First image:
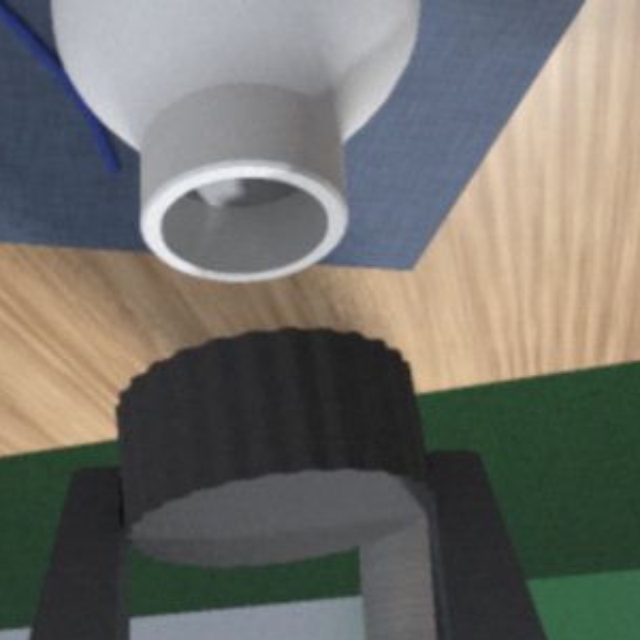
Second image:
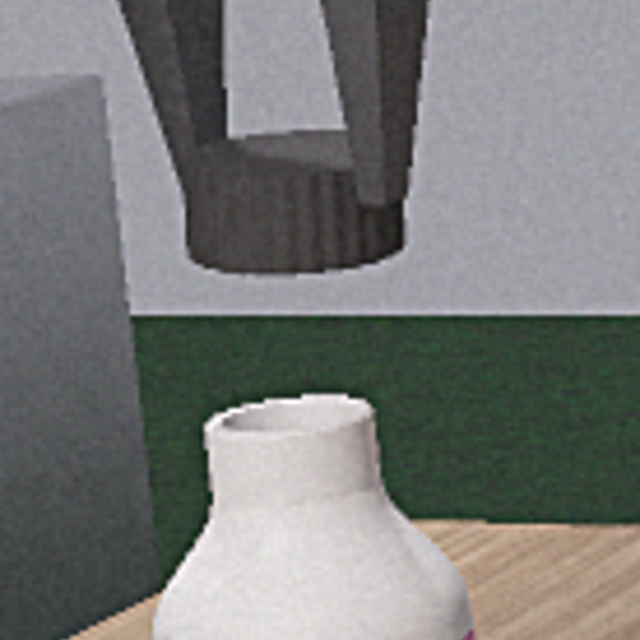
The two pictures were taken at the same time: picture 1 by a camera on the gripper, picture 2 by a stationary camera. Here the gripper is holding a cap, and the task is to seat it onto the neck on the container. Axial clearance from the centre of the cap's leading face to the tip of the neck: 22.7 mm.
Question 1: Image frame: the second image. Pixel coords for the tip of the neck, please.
(288, 415)

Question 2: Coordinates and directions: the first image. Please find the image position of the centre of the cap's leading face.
(263, 399)

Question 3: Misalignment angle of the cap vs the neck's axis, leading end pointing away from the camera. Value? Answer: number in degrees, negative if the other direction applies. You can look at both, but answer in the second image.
4

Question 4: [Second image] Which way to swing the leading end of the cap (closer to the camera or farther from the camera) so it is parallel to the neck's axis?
closer

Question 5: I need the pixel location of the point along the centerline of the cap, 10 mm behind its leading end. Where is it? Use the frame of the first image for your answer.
(276, 490)

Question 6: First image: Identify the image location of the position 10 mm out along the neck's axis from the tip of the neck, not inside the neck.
(247, 307)

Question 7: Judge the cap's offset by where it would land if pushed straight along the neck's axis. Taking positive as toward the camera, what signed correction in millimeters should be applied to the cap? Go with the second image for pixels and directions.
+2 mm

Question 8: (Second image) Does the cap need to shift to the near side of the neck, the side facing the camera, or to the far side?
near

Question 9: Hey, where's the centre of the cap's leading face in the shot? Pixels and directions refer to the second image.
(296, 249)

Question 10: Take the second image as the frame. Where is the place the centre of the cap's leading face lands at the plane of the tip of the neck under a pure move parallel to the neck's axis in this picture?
(314, 410)

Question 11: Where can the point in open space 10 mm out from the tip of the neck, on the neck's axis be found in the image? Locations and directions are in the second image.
(280, 344)

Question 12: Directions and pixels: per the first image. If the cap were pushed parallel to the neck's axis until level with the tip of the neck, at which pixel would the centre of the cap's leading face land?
(255, 209)

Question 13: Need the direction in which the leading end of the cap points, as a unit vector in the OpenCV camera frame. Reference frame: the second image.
[0.05, 0.99, 0.12]

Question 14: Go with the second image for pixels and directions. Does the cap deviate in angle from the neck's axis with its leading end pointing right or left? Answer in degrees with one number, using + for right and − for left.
-3

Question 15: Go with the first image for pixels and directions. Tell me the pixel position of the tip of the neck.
(244, 229)

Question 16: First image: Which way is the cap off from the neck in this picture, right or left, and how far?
Right, 1 mm

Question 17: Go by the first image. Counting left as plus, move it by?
1 mm

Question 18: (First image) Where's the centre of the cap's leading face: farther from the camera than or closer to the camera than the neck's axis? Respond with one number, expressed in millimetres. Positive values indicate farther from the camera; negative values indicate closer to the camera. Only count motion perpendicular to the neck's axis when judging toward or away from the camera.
-4

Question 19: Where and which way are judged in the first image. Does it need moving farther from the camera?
Yes.

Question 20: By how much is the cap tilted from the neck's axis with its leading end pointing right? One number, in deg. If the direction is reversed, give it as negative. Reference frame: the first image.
-5

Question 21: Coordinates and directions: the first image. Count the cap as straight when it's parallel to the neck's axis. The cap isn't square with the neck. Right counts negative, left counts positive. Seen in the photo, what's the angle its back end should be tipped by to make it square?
5°
